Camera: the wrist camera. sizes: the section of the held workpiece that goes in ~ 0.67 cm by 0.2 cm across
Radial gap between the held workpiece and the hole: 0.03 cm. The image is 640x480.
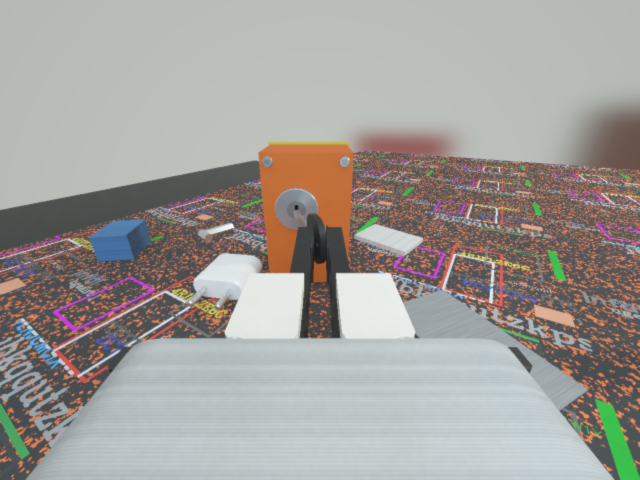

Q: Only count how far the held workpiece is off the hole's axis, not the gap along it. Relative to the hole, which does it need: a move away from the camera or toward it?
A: away
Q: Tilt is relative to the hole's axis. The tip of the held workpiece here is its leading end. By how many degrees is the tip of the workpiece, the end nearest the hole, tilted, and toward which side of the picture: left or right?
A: 18° to the left
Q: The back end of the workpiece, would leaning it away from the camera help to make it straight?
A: Yes
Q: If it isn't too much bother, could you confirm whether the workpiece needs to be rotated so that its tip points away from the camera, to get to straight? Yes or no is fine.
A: No
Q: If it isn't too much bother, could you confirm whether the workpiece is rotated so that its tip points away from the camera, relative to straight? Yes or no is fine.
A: Yes
